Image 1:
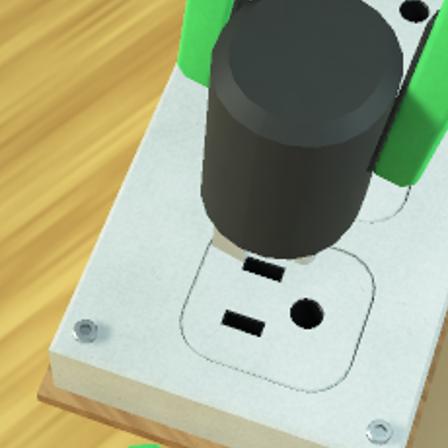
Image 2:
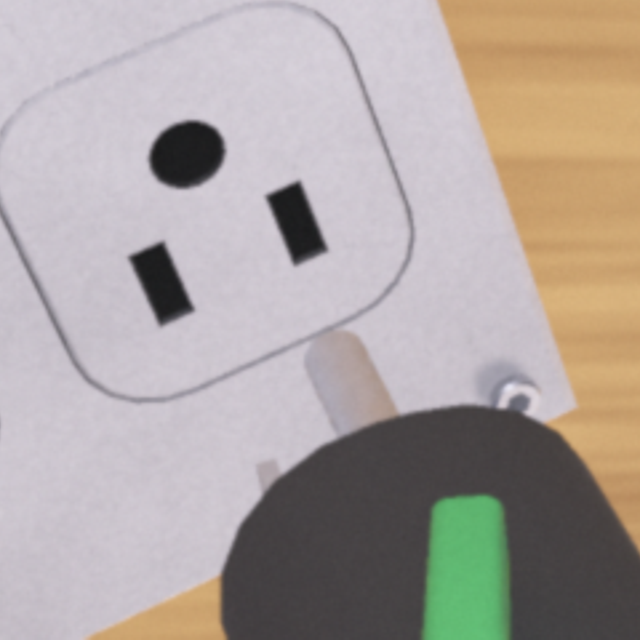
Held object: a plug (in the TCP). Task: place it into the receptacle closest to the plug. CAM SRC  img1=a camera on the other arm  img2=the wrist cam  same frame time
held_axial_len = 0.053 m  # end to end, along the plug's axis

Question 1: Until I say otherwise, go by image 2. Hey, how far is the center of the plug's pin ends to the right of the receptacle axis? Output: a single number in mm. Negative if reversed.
+2.4
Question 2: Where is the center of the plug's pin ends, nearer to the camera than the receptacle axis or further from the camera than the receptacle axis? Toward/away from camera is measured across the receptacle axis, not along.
Further
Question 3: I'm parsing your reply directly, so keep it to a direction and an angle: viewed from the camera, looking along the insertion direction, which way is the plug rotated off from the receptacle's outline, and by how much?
clockwise 11.3°
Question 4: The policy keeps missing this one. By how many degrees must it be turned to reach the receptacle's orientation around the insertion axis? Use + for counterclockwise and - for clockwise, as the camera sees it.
11.3°
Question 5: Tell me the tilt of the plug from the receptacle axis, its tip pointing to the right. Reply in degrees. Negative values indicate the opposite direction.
0.0
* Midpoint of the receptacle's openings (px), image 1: [278, 304]
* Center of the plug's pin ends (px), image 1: [273, 238]
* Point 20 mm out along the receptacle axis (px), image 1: [289, 255]
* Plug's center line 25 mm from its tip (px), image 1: [288, 161]
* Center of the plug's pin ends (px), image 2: [341, 414]
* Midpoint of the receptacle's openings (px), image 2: [210, 208]
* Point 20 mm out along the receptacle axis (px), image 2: [269, 335]
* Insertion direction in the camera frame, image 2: [-0.33, -0.43, 0.84]
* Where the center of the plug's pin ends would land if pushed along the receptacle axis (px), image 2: [249, 223]
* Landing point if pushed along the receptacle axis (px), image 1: [259, 309]
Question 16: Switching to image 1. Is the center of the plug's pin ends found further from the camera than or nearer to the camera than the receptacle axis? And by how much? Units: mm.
2.1 mm nearer
